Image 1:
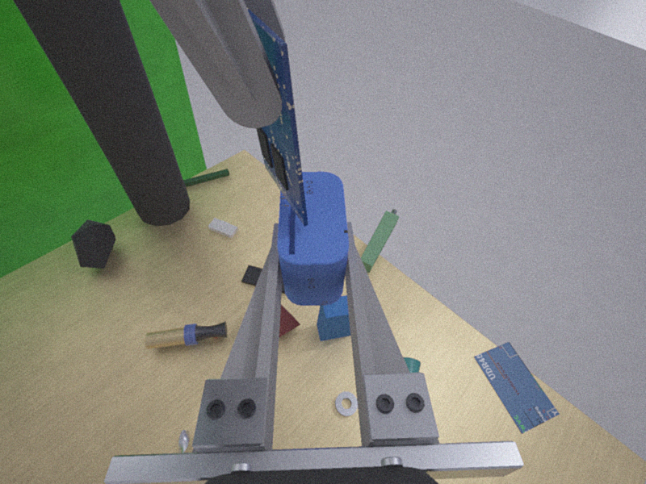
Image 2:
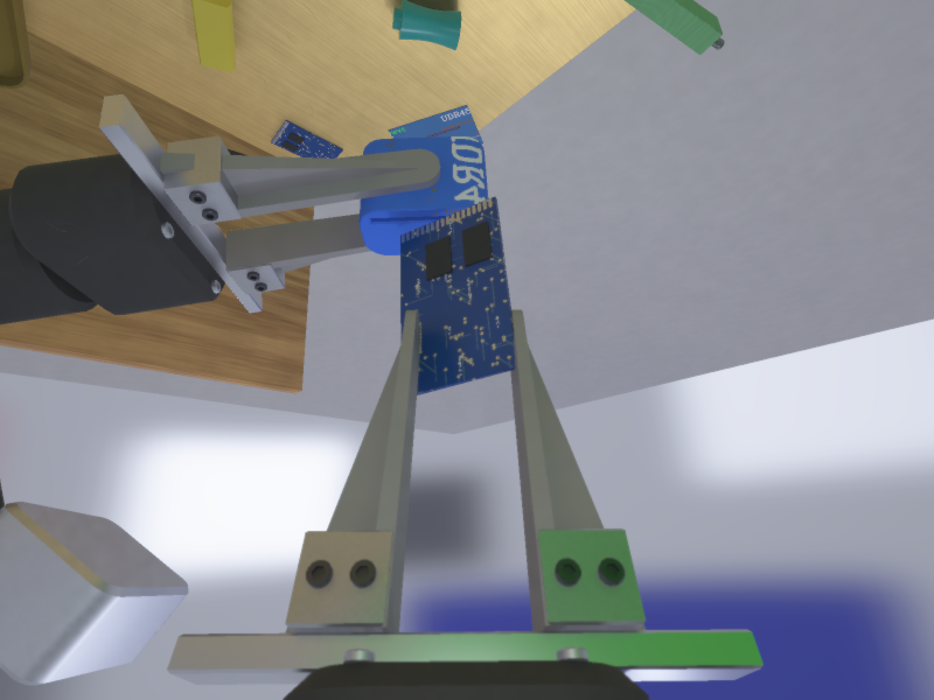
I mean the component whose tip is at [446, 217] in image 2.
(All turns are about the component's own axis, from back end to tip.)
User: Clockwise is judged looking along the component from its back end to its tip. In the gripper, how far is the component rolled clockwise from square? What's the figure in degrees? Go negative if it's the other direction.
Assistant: -26.6

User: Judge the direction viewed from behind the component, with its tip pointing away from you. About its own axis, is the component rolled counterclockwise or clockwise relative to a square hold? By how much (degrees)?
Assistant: 26.6° counterclockwise

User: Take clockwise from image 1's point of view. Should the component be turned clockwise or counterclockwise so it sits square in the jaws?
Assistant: clockwise

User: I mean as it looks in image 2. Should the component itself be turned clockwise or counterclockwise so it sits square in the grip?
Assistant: clockwise
